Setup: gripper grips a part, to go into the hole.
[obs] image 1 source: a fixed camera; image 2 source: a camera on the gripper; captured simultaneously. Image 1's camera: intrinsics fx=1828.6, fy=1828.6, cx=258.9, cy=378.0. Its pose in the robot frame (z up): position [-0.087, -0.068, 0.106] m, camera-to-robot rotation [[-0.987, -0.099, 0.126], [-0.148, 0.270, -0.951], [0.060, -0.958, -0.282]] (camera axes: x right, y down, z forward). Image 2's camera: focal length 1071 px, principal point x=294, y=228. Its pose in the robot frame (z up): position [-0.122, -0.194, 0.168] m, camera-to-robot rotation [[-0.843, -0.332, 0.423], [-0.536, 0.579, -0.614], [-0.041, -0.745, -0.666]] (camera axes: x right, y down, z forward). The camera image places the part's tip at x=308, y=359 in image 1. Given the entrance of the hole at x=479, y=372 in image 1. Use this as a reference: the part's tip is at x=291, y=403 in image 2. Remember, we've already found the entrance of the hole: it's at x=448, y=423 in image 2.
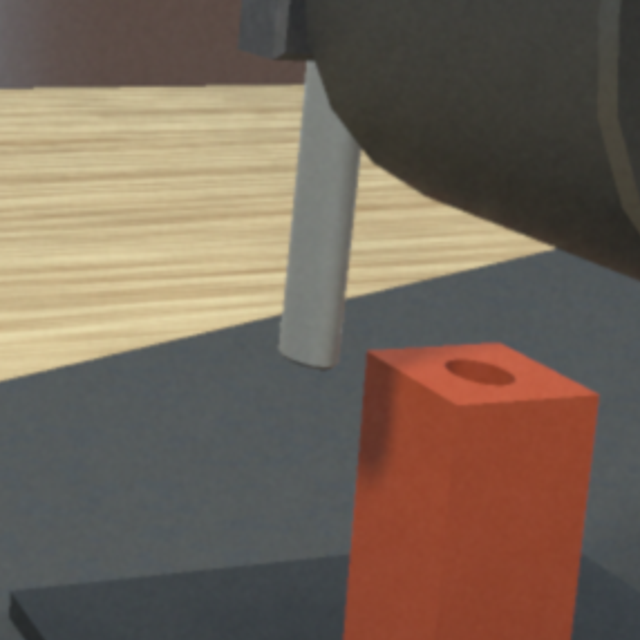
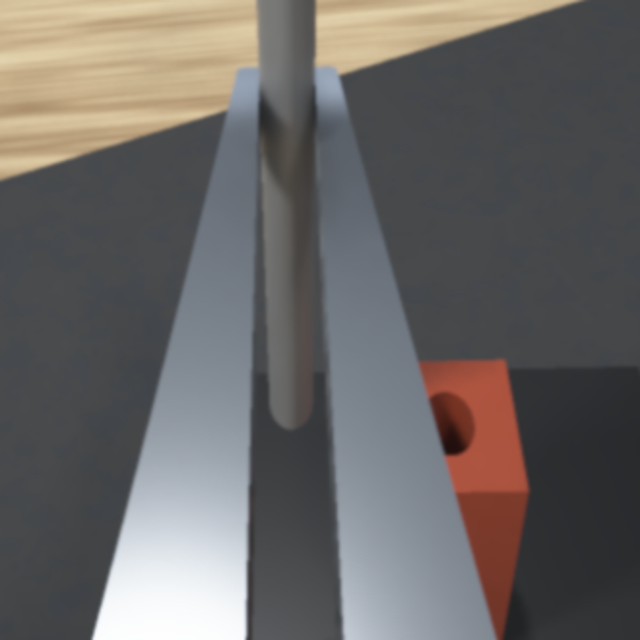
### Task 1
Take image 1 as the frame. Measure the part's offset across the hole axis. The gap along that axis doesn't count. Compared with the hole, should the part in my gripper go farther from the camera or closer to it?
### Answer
It should go farther from the camera.

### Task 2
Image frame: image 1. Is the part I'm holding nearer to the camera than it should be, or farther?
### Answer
It's nearer than it should be.

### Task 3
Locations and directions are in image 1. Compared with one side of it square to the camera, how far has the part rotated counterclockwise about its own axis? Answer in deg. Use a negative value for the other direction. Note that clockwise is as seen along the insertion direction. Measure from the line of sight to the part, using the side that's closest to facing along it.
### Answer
+28
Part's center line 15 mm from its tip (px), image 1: x=321, y=232
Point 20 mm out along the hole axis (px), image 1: x=495, y=208
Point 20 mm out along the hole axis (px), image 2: x=456, y=325
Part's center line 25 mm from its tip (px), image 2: x=289, y=276
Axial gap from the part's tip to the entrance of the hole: 2.2 mm
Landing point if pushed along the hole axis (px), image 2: x=292, y=413
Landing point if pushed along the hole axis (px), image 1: x=306, y=377

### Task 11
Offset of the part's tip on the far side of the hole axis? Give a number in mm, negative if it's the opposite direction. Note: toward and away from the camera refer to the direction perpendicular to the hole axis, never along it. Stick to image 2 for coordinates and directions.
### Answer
+1.1

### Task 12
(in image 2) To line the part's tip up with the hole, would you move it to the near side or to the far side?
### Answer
Near side

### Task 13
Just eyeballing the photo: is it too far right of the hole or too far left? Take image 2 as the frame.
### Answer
It's too far left.
